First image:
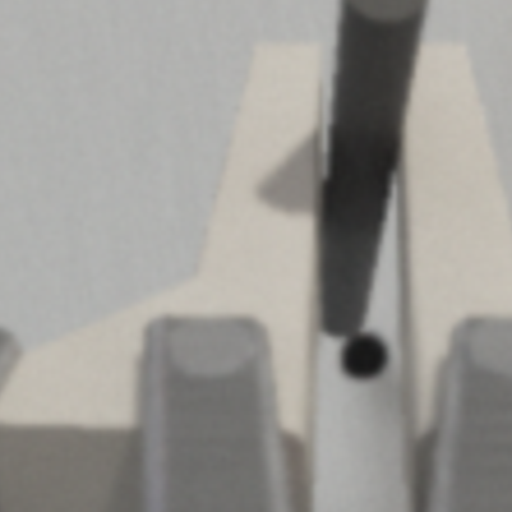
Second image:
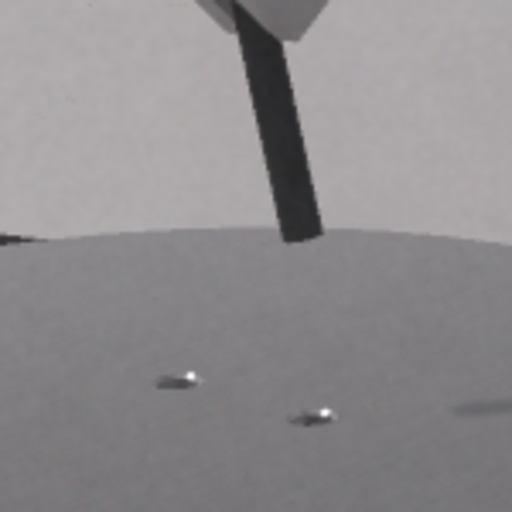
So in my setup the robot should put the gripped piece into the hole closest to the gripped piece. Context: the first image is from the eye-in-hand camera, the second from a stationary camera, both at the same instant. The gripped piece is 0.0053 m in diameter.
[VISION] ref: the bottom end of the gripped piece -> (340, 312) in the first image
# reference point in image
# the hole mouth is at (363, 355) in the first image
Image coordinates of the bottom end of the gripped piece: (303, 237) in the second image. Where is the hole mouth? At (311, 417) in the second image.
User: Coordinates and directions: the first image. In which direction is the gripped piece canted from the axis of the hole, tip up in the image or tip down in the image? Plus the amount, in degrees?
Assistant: 5 degrees down
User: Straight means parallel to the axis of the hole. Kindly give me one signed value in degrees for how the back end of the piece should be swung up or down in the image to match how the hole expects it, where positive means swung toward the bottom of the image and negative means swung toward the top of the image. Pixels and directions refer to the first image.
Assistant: +5°
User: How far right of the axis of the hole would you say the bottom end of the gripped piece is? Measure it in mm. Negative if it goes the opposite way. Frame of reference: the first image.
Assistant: 0.0
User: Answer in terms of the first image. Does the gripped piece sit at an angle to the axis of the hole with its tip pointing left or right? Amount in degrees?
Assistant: 8 degrees left
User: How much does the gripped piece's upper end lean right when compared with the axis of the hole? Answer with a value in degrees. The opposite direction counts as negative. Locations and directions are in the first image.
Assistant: +8
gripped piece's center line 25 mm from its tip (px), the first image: (352, 224)
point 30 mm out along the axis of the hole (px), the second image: (300, 194)
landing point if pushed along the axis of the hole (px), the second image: (312, 417)
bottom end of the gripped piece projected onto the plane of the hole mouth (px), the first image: (362, 356)
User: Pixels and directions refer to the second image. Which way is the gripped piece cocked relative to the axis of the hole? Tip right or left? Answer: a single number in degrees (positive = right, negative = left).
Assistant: +9
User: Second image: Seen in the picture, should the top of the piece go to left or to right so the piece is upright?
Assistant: right
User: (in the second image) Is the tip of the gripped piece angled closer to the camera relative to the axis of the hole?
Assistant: yes
